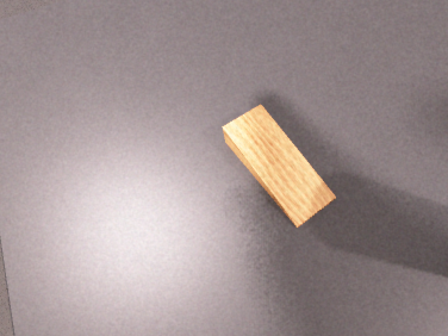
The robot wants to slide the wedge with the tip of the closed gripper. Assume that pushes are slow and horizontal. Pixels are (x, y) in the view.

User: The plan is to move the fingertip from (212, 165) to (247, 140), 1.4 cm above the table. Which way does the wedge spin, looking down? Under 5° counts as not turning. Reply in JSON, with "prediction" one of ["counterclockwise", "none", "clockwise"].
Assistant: {"prediction": "clockwise"}

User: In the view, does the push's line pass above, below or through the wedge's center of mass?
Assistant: Above it
